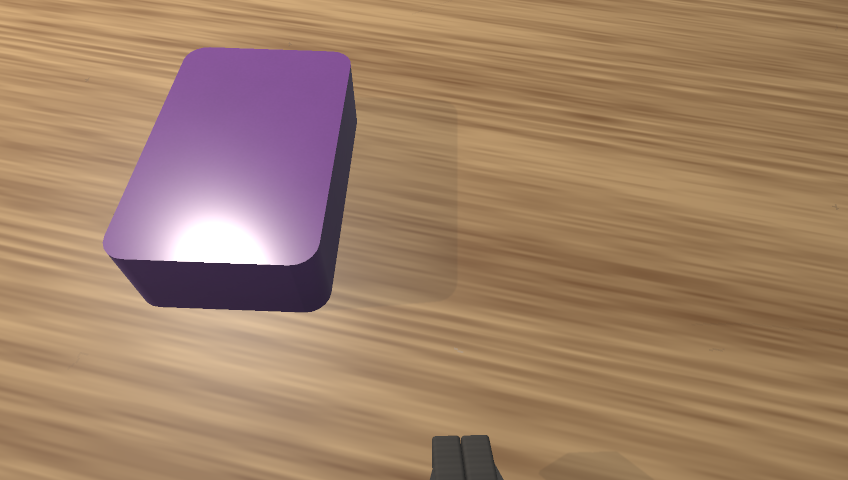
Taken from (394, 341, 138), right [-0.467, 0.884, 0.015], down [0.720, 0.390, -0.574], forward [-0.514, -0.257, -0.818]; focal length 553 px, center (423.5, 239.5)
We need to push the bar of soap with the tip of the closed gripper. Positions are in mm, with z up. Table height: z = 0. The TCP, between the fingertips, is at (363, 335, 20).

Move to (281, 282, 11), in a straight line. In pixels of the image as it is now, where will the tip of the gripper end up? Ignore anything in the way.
(422, 140)

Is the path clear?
Yes

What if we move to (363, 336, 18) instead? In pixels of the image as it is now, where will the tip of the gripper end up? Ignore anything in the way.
(465, 453)

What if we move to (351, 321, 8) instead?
(425, 385)

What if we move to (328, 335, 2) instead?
(512, 347)
